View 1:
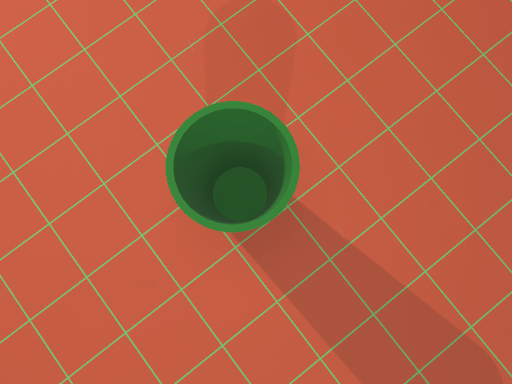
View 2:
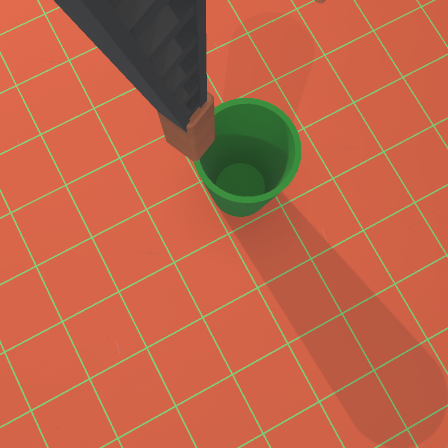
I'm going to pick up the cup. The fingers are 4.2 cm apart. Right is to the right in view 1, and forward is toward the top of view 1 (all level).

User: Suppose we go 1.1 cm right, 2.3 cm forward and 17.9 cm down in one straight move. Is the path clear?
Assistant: No
